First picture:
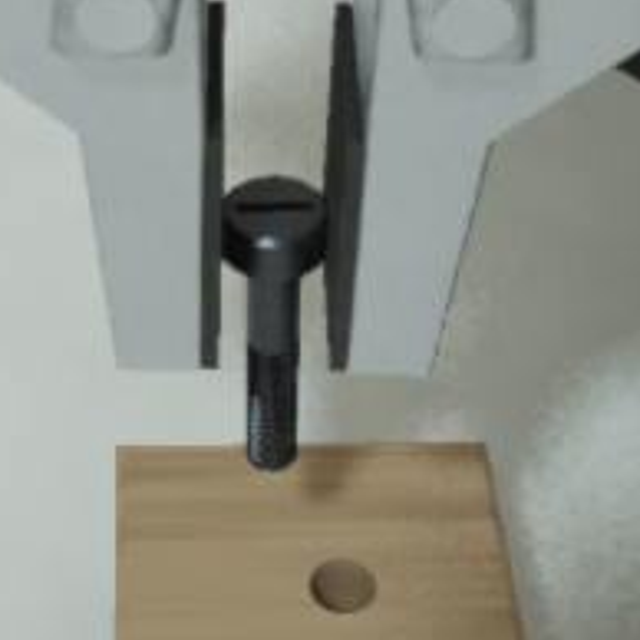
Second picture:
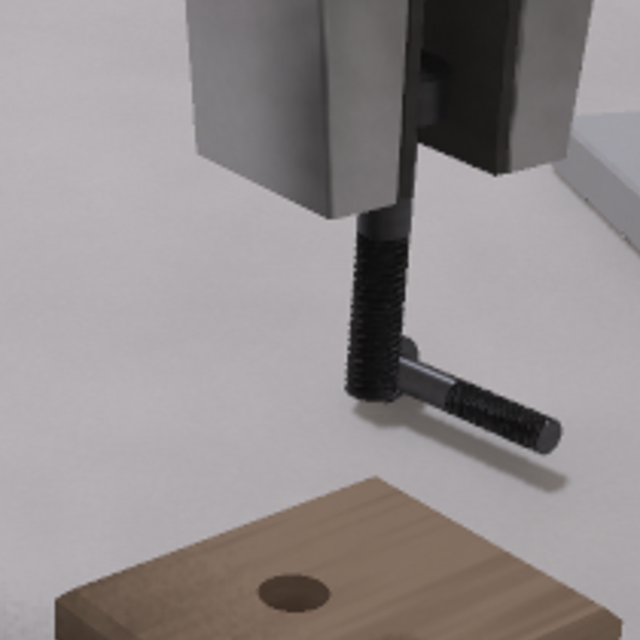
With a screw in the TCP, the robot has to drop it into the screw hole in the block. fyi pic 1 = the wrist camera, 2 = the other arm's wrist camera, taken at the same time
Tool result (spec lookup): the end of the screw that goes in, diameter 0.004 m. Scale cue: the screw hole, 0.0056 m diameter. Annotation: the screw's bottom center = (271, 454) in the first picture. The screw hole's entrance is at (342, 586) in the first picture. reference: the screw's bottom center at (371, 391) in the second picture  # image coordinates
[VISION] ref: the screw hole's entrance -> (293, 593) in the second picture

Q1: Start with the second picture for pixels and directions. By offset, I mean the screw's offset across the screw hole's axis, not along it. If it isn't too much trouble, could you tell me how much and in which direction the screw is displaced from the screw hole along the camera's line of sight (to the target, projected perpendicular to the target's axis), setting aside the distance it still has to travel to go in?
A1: 4 mm away from the camera

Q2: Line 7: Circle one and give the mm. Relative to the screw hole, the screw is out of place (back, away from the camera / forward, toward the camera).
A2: Back, away from the camera, 4 mm

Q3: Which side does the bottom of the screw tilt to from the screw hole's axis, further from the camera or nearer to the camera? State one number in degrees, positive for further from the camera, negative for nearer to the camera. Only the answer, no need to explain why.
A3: -1

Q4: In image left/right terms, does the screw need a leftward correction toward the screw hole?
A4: Yes

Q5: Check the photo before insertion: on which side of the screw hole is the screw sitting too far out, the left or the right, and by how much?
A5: The right, 5 mm
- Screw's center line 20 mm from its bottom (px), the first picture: (273, 260)
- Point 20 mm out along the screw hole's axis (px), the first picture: (358, 416)
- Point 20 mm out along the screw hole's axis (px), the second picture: (303, 355)
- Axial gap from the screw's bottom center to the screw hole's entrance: 15 mm
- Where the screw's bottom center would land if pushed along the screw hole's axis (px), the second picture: (360, 570)
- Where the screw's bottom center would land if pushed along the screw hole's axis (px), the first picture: (264, 582)

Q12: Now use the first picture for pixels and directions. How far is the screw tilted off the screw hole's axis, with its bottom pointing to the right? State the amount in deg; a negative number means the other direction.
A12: 1
